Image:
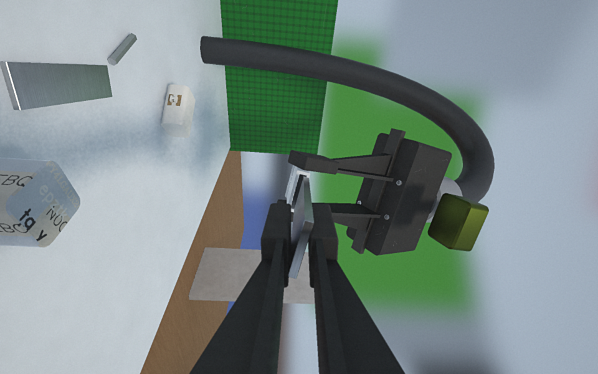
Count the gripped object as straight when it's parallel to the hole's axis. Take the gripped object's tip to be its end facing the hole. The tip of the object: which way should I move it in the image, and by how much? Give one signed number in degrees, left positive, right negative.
2.6°
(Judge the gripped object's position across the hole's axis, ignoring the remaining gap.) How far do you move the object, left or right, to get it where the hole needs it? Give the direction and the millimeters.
2 mm left
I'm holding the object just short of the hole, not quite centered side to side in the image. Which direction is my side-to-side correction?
Leftward.
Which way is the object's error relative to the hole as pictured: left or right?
Right
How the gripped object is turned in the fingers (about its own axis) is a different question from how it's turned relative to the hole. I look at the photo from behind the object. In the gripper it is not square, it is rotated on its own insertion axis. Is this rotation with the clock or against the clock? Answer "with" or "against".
with
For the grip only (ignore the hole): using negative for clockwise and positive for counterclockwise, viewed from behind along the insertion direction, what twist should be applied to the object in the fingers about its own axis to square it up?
15.1°
